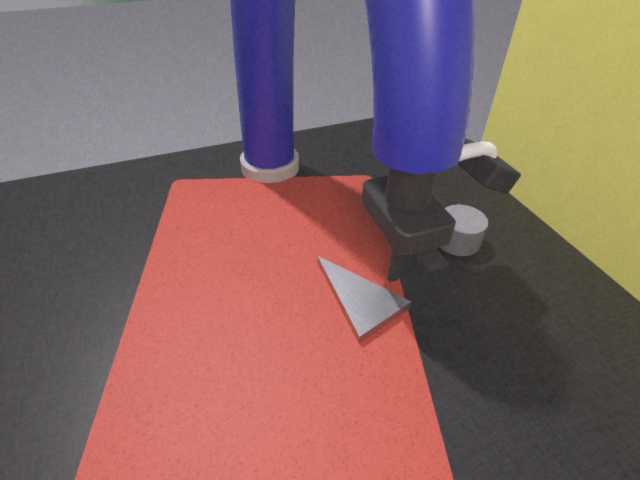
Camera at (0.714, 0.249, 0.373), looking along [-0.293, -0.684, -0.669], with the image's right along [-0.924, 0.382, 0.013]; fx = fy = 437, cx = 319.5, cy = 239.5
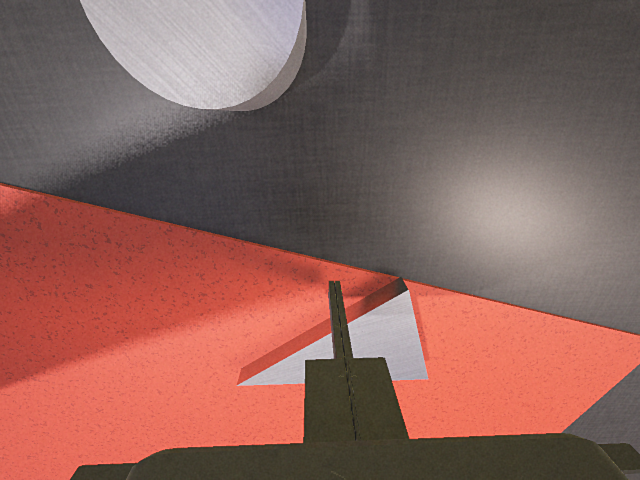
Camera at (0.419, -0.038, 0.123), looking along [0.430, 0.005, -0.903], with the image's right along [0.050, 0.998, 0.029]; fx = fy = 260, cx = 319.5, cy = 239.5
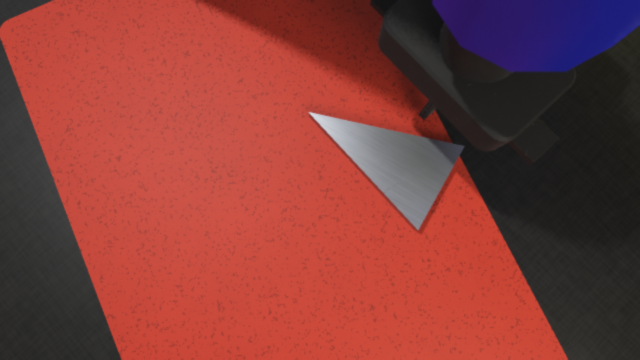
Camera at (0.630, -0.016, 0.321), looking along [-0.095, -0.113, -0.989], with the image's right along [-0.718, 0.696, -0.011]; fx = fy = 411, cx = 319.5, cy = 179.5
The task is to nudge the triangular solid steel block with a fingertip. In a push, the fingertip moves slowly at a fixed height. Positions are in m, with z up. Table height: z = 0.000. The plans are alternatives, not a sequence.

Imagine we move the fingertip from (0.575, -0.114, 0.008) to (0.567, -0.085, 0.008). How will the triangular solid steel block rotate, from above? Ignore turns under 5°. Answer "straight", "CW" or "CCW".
straight

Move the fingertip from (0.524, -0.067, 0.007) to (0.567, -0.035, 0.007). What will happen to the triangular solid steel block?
It slides, and turns counterclockwise by about 35° (seen from above).

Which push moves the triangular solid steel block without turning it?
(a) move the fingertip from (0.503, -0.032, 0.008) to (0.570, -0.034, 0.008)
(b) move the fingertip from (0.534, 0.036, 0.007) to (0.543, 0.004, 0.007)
(b)

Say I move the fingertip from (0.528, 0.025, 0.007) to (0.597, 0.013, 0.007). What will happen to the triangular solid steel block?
It slides, and turns clockwise by about 20° (seen from above).

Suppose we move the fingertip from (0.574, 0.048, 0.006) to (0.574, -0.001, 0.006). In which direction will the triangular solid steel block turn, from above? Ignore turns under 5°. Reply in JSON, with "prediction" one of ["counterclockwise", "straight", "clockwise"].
{"prediction": "clockwise"}

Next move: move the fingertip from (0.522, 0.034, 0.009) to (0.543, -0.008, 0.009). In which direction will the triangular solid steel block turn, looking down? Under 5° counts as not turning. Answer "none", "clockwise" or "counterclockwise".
none

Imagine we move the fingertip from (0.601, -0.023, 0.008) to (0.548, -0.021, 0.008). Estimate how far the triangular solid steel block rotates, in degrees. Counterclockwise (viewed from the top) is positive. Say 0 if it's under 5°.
0

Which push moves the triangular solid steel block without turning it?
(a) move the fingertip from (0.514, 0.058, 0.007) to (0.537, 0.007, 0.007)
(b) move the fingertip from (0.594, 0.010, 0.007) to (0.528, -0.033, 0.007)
(a)
